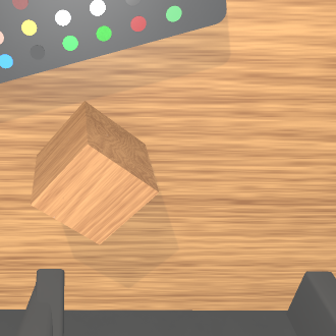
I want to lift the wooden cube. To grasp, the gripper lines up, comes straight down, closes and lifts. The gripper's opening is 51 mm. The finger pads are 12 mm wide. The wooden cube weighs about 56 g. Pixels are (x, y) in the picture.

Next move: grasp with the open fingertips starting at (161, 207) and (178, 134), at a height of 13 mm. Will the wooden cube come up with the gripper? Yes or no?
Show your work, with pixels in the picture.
Way in: clear.
Between the pads: nothing. They close 8 mm to the side of it.
Answer: No
